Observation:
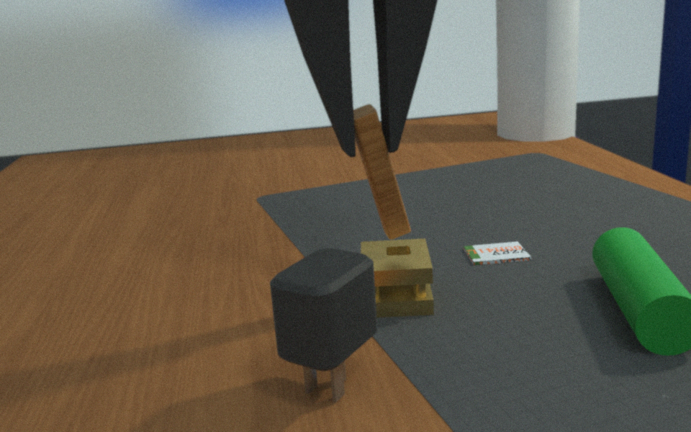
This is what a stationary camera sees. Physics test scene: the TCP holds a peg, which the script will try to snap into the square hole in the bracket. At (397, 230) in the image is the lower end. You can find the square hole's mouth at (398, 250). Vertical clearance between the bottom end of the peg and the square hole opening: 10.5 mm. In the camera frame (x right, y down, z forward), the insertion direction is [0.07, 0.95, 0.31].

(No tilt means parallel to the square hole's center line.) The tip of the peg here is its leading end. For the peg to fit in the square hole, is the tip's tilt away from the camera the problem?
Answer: Yes

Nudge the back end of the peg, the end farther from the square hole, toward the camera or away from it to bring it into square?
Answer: Away from it

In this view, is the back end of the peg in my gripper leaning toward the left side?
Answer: Yes

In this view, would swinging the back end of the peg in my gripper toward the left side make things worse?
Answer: Yes

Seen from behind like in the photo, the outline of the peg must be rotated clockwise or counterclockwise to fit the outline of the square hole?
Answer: clockwise

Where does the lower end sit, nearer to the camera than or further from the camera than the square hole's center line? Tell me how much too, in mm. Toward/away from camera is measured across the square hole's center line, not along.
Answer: 0 mm

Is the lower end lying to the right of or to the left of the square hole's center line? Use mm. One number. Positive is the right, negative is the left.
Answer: 0

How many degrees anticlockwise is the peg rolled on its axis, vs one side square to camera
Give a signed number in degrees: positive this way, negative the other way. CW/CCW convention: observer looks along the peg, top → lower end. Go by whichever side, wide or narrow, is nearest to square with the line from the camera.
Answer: 10
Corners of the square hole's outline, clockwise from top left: (385, 247), (409, 245), (411, 254), (386, 255)
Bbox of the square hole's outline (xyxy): [385, 245, 411, 255]
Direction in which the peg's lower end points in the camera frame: [0.28, 0.82, 0.49]
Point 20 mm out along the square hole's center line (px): (396, 212)
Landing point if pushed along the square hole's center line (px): (398, 250)
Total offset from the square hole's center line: 0 mm
